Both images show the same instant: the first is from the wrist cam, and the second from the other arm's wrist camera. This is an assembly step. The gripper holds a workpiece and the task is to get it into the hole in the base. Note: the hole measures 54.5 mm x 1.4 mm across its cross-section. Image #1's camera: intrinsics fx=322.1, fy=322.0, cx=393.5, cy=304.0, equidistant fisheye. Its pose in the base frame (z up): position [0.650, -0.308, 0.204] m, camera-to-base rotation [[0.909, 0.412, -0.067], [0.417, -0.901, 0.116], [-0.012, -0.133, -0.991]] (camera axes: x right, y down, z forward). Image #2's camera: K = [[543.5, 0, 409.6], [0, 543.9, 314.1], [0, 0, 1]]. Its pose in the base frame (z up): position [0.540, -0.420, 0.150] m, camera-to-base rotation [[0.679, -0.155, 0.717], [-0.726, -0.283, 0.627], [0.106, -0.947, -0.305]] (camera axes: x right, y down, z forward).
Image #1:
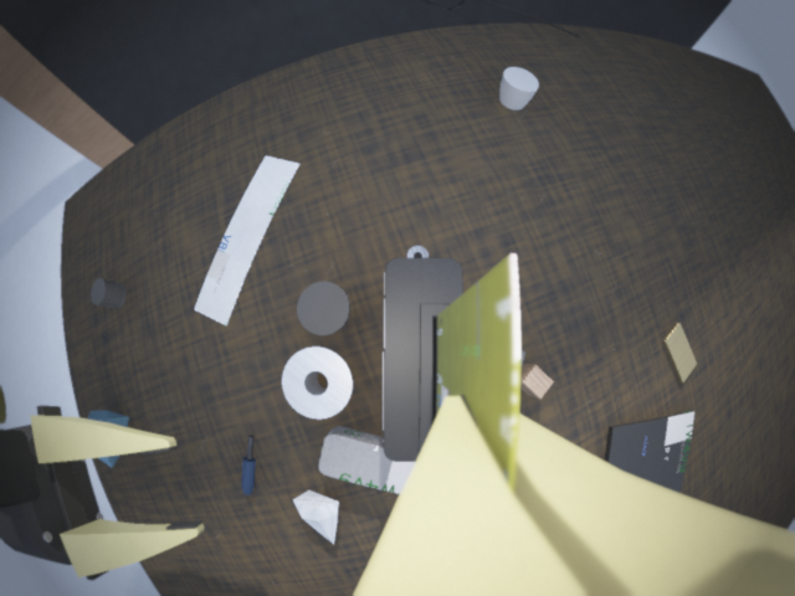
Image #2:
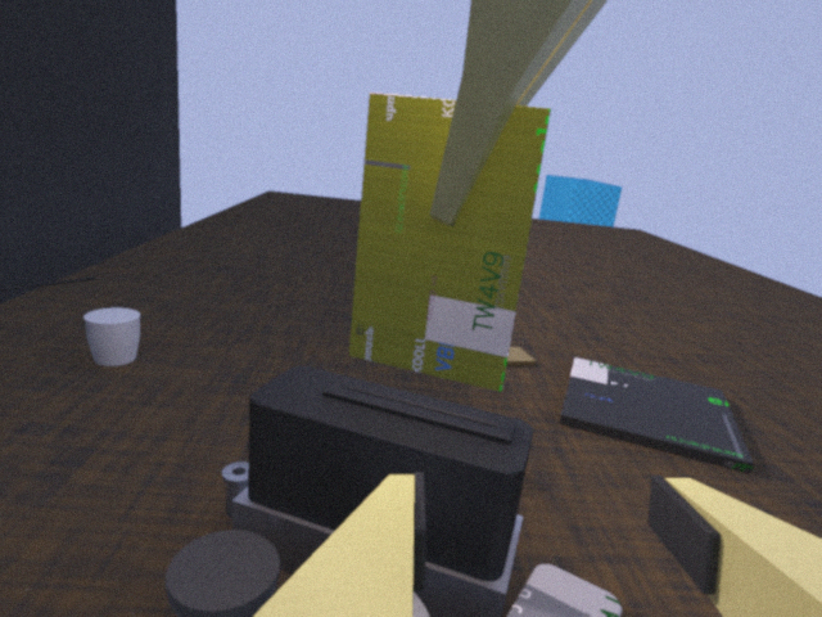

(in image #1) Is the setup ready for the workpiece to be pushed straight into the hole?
Yes. It's lined up and straight, so guide it straight in.
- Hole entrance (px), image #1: (435, 379)
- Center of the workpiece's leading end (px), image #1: (438, 382)
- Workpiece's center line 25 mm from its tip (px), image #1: (448, 390)
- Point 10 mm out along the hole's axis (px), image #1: (437, 381)
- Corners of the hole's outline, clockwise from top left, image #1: (433, 318), (437, 318), (435, 437), (432, 437)
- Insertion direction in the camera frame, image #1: [0.01, 0.13, 0.99]
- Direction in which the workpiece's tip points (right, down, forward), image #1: [0.01, 0.13, 0.99]
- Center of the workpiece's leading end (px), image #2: (422, 372)
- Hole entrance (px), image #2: (418, 405)
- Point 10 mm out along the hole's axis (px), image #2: (421, 378)
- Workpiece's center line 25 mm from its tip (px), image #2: (431, 302)
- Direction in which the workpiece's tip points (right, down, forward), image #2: [-0.11, 0.95, 0.30]
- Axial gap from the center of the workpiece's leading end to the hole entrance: 12.2 mm
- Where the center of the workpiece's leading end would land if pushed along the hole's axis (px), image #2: (418, 405)
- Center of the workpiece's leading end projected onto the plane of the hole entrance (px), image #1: (435, 379)
